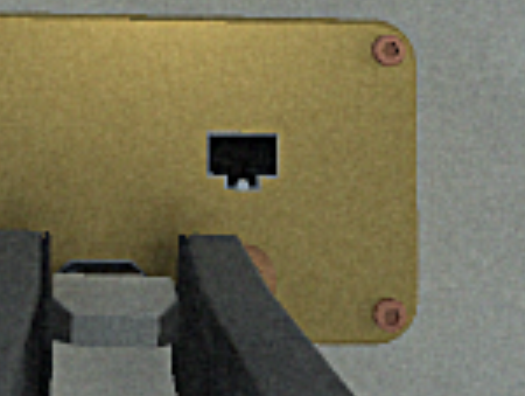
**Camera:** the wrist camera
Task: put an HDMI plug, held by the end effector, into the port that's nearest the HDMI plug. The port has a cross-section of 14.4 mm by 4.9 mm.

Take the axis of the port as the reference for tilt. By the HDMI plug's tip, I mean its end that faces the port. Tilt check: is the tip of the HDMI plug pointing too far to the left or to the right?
right

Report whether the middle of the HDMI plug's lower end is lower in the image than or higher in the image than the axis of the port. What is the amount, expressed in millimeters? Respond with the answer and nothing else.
0 mm

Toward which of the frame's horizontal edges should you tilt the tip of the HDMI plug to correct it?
Toward the bottom edge

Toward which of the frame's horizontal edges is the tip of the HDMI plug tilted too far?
Toward the top edge

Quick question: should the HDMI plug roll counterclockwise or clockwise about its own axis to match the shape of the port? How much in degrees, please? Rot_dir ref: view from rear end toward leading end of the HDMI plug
0°

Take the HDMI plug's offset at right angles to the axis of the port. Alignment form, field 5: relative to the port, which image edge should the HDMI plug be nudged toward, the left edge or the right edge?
Left edge
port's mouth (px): (101, 277)
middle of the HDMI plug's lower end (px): (109, 281)
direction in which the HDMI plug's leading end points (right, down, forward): [0.02, 0.00, 1.00]
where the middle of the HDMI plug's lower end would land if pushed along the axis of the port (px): (108, 278)
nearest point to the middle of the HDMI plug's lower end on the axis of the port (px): (102, 280)
